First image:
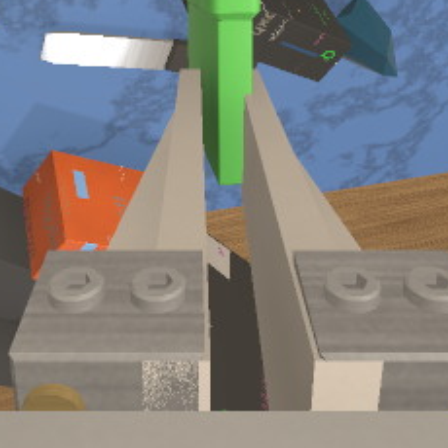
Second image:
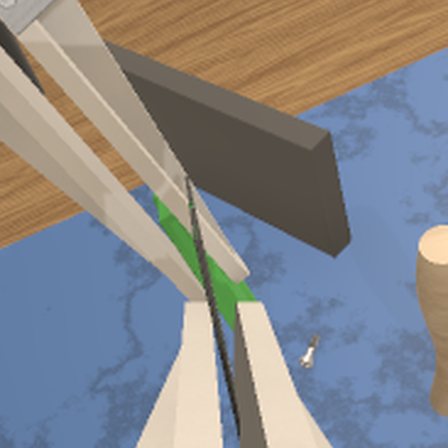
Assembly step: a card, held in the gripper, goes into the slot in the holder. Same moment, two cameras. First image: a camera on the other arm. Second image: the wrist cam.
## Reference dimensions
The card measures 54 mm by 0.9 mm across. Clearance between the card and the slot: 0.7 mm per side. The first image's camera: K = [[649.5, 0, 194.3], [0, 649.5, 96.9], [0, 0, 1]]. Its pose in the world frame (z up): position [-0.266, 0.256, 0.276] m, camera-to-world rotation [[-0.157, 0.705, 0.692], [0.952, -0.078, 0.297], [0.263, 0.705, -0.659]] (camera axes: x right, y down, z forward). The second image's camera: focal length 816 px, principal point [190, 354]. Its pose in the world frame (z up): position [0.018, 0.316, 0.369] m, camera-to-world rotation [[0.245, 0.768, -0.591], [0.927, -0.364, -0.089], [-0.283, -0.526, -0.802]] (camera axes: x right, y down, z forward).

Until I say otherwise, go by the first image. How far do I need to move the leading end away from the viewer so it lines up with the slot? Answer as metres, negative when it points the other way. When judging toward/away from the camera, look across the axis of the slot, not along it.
0.0140
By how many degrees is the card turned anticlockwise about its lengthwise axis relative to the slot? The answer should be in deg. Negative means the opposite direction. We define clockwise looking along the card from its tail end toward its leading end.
-21
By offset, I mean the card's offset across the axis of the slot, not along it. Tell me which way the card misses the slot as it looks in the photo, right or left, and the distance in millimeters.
Right, 4.3 millimeters
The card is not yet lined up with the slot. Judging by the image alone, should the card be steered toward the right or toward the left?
Toward the left
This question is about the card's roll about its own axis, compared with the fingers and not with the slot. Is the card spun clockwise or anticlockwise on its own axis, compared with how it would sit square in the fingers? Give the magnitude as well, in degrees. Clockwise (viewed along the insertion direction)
Anticlockwise, 13°
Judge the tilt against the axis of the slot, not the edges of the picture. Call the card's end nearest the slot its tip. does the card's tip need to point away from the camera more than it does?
no
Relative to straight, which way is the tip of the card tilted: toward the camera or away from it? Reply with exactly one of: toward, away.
away
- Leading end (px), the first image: [232, 251]
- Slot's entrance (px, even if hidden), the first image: [215, 145]
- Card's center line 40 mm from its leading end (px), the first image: [233, 397]
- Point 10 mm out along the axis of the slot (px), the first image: [215, 182]
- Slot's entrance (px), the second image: [222, 296]
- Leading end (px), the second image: [208, 273]
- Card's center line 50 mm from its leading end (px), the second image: [218, 327]
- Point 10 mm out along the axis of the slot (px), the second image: [225, 305]
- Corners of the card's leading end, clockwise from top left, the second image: [186, 181], [189, 181], [229, 359], [226, 359]
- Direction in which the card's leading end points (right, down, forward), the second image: [-0.02, -0.33, 0.95]
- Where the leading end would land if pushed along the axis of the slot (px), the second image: [203, 254]
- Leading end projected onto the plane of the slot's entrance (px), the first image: [232, 162]
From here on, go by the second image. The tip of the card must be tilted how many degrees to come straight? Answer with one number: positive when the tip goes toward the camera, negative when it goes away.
+2°
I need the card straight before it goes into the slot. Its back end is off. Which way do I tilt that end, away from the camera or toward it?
Away from the camera.
